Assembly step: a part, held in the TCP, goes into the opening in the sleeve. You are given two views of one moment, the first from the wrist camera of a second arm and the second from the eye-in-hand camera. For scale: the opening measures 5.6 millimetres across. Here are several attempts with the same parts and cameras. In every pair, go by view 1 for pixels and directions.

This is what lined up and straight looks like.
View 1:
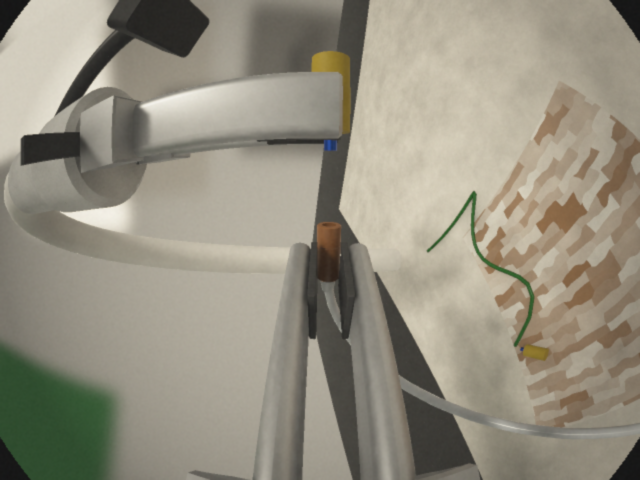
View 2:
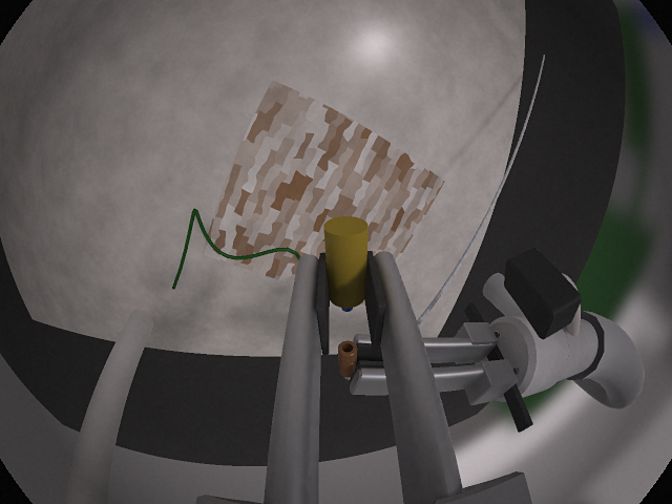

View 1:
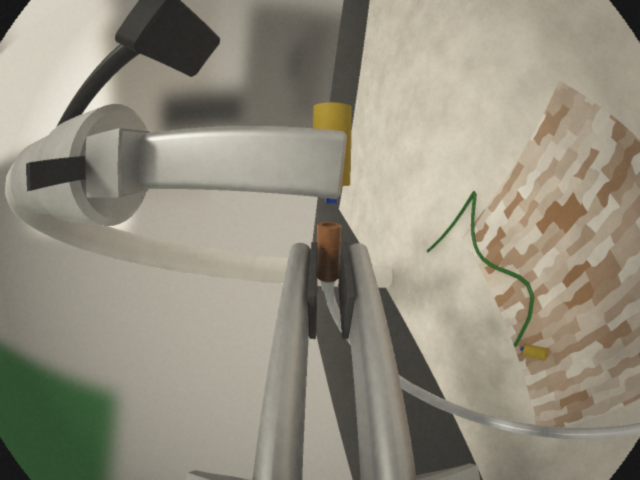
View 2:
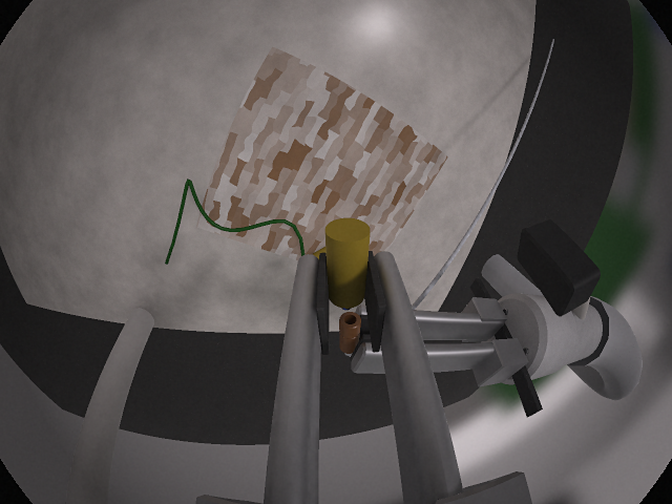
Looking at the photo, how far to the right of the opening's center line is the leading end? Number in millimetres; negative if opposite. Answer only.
0.7
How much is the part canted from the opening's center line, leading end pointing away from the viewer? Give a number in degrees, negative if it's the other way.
0
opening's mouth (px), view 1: [329, 224]
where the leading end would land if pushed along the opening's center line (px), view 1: [330, 223]
